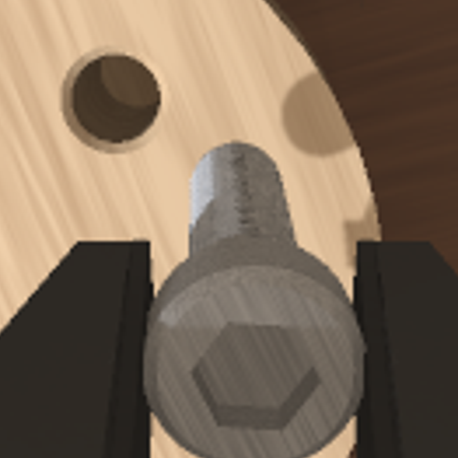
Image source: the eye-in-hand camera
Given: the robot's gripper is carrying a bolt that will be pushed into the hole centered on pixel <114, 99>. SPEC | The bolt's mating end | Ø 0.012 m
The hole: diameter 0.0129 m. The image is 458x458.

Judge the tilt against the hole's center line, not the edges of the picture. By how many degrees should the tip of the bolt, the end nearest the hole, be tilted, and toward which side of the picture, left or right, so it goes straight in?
2° to the right

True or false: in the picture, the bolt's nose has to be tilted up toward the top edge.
False

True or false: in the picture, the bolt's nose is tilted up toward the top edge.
True

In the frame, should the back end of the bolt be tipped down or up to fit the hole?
up

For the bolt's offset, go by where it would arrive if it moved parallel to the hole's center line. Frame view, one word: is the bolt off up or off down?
down

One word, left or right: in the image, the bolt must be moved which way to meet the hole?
left

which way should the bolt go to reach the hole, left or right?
left

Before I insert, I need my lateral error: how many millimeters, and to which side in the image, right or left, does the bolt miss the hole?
17.4 mm, right
